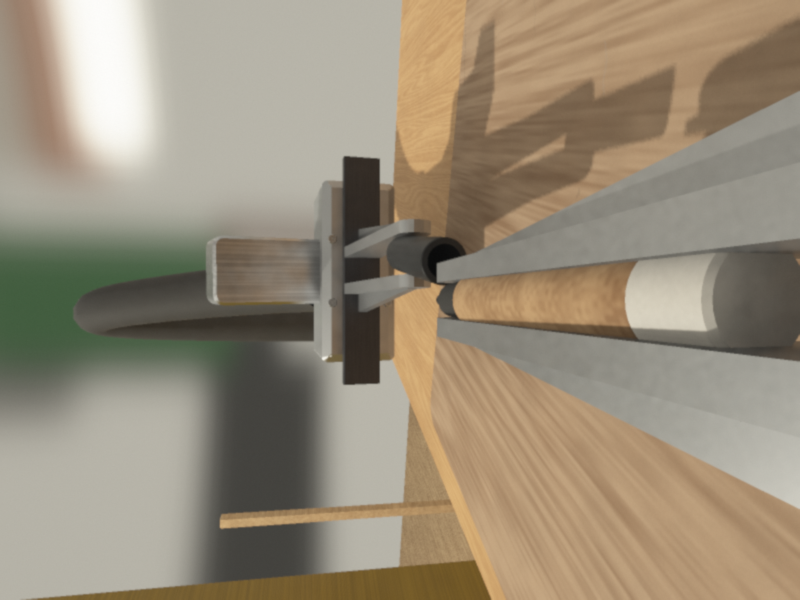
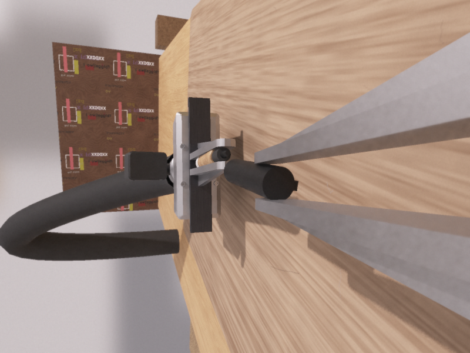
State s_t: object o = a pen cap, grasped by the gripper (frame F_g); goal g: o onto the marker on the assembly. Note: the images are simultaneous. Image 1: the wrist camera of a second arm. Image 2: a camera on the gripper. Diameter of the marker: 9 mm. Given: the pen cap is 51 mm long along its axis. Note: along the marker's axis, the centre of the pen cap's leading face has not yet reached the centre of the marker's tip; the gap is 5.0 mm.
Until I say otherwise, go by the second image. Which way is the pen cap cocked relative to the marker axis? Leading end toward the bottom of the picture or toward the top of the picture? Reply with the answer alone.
up
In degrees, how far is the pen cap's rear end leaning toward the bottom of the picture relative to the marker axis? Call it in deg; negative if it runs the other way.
7.4
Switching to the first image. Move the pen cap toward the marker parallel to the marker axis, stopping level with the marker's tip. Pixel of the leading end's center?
[451, 260]
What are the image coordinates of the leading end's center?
[444, 261]
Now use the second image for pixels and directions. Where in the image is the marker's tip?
[227, 152]
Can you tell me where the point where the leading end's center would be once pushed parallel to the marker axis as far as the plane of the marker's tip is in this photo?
[233, 171]
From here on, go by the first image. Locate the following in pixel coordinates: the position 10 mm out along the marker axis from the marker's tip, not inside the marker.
[428, 300]
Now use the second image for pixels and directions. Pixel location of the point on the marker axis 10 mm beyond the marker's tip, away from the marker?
[232, 150]
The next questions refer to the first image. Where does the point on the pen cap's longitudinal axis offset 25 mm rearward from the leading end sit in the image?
[421, 257]
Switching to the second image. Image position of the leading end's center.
[235, 171]
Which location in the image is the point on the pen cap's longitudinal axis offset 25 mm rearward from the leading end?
[252, 176]
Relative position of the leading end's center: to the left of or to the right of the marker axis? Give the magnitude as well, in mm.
2.9 mm right
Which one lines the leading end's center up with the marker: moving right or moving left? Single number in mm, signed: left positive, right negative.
2.9
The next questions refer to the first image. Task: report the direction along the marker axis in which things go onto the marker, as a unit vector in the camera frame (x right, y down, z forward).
[0.26, 0.00, -0.97]
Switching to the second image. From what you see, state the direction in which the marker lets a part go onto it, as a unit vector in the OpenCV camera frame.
[-0.26, 0.02, 0.97]
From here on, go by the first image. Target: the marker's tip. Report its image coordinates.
[441, 300]
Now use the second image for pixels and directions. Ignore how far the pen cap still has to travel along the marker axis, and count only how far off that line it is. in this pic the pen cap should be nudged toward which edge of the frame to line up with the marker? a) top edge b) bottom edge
a
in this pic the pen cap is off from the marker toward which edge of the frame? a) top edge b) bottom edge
b
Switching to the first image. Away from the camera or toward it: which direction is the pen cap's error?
Away from the camera.
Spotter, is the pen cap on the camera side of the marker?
No
